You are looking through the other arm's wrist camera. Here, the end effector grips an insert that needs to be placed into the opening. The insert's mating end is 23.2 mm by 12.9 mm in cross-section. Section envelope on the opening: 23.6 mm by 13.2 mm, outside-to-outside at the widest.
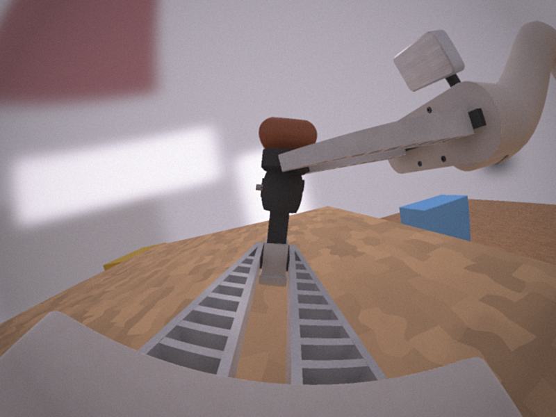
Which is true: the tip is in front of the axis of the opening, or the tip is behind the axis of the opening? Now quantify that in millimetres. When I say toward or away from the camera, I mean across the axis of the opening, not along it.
Hard to tell from this view: somewhere between 12.0 mm in front and 2.0 mm behind. A closer look or another angle would help.

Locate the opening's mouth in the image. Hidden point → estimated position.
[277, 240]

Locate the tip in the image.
[277, 239]

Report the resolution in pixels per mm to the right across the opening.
1.4

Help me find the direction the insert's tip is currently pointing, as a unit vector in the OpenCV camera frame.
[-0.10, 0.99, 0.07]

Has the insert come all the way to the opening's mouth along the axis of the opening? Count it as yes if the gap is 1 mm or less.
yes

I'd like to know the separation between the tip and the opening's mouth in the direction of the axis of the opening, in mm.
0.2 mm

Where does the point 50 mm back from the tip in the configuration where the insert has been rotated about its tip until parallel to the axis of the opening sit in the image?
[284, 168]
